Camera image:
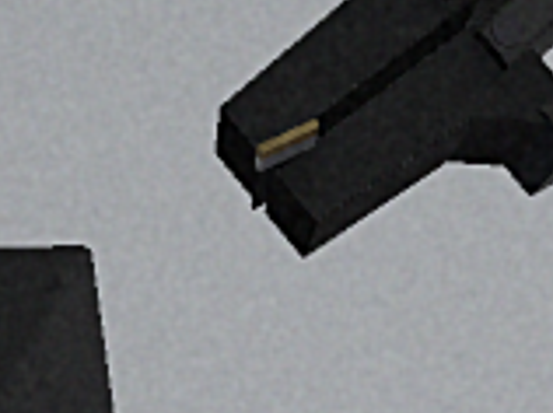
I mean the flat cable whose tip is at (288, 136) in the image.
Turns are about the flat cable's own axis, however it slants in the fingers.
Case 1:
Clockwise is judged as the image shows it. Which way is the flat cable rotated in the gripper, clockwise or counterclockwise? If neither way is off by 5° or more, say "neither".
clockwise

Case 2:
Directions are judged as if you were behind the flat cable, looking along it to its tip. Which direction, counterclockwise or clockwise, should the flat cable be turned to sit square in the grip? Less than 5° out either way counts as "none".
clockwise

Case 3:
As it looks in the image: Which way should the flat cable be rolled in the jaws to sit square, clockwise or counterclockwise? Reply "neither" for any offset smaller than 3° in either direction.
counterclockwise
